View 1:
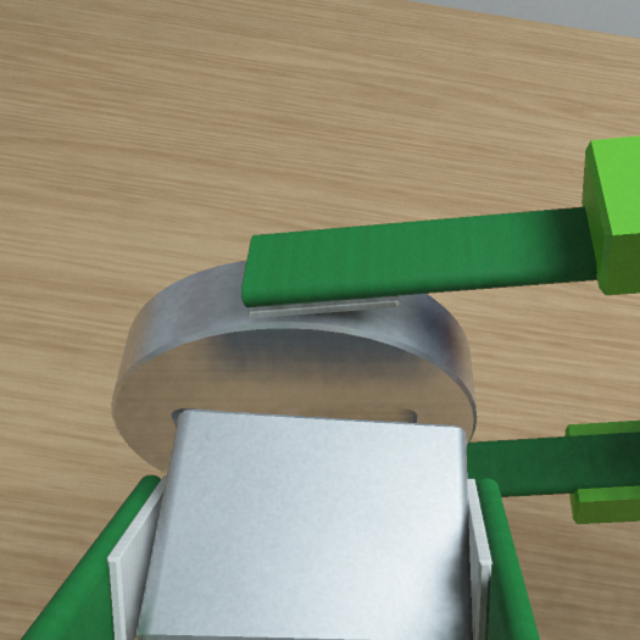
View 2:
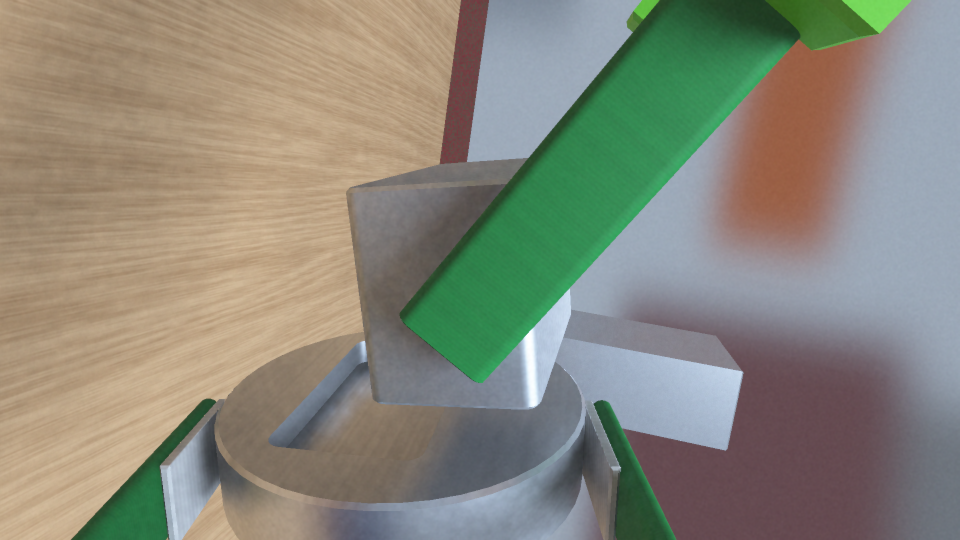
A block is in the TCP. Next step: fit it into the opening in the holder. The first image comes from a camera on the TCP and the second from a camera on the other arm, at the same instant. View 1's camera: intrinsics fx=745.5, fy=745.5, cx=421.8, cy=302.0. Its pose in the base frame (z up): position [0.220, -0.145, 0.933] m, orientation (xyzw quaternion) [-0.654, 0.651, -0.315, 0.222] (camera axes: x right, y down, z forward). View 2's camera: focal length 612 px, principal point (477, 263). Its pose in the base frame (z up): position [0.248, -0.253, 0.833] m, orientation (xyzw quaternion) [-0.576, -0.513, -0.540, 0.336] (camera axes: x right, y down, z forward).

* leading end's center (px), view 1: (323, 447)
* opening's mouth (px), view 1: (299, 443)
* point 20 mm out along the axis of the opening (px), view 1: (293, 531)
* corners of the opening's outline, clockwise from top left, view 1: (168, 408), (418, 408), (409, 472), (193, 473)
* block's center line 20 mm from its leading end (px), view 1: (314, 558)
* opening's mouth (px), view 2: (384, 388)
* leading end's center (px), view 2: (486, 351)
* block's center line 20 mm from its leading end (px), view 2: (478, 251)
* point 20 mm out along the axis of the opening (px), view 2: (380, 301)
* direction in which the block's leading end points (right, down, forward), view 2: [0.08, 0.97, 0.22]
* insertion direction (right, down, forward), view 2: [0.00, 0.96, 0.27]
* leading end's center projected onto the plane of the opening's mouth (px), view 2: (486, 413)
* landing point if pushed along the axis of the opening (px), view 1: (325, 386)
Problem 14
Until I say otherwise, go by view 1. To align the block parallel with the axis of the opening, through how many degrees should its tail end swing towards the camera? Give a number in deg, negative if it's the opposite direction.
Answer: 6
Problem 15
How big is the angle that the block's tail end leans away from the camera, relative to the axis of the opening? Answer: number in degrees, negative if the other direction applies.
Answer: 6
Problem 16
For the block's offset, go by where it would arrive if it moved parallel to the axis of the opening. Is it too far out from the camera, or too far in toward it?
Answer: Too far in toward the camera, 24 mm.
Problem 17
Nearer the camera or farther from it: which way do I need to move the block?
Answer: Farther from it.
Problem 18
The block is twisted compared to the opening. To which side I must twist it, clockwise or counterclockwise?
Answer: Counterclockwise
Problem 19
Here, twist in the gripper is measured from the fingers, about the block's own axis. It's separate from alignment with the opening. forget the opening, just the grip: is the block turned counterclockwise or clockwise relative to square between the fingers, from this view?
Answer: clockwise
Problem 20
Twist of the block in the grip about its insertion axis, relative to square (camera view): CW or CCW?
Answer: CW
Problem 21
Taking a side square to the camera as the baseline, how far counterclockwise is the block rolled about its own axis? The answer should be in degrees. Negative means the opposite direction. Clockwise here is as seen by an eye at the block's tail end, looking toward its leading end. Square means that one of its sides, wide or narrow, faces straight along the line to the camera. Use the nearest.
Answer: -1
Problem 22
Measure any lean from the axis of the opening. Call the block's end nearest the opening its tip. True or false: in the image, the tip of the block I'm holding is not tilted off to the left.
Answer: True
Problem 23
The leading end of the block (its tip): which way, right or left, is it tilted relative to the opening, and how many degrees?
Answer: Right, 2°
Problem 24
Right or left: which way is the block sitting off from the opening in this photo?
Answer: right
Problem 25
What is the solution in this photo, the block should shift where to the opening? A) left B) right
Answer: A
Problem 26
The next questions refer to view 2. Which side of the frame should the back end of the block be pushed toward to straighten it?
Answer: Right
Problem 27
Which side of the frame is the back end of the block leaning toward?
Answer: Left
